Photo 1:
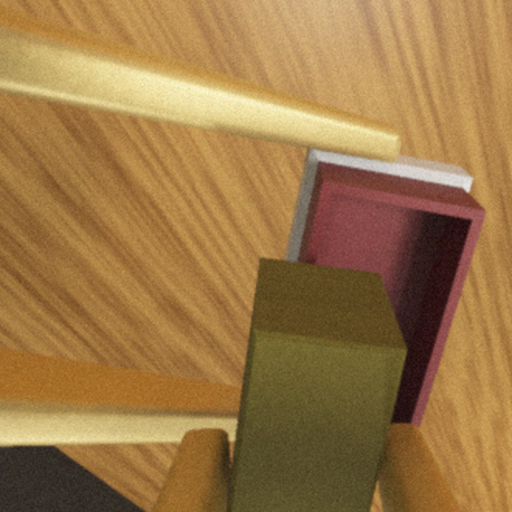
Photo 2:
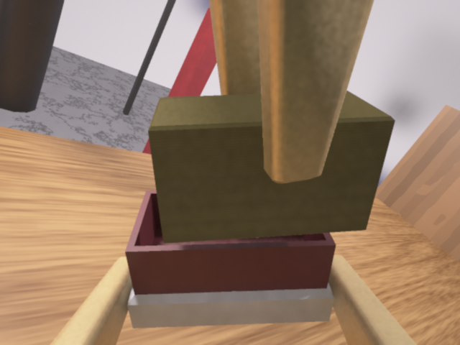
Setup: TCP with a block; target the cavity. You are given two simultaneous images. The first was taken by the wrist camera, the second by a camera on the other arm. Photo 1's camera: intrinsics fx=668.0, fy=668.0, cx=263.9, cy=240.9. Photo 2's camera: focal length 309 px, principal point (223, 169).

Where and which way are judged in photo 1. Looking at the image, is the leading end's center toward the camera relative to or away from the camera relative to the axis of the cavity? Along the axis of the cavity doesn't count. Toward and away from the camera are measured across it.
away
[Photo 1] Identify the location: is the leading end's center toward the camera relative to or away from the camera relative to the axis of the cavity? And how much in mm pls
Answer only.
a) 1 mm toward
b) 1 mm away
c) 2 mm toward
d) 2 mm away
d
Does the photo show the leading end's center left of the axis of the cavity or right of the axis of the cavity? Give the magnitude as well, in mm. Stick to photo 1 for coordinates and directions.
11 mm left
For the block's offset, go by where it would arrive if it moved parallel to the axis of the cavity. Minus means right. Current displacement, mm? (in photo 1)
11 mm
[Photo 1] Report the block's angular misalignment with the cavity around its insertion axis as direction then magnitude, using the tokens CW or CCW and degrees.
CCW 3
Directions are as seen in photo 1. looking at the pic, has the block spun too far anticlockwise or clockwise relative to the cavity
anticlockwise
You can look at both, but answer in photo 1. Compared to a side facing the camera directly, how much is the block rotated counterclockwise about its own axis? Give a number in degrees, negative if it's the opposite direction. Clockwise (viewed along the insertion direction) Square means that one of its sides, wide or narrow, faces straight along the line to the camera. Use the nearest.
-10
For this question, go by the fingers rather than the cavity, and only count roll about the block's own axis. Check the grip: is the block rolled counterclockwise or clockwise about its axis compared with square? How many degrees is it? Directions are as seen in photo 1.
10° clockwise
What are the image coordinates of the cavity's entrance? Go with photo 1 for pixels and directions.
(368, 334)
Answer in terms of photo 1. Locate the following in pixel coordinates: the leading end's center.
(299, 382)
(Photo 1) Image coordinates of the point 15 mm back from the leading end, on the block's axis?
(301, 449)
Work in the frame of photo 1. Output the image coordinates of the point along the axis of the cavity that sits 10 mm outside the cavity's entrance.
(377, 369)
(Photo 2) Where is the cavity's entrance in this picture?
(228, 214)
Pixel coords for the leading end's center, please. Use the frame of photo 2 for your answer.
(258, 212)
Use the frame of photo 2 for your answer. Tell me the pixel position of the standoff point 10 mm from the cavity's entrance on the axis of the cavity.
(228, 178)
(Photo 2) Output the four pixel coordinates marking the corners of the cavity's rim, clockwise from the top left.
(150, 193), (302, 189), (326, 240), (133, 246)
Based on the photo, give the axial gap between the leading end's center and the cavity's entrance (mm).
8
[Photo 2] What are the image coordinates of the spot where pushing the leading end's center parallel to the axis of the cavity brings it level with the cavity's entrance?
(257, 240)
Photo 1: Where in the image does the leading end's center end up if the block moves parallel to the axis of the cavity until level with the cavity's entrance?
(298, 356)
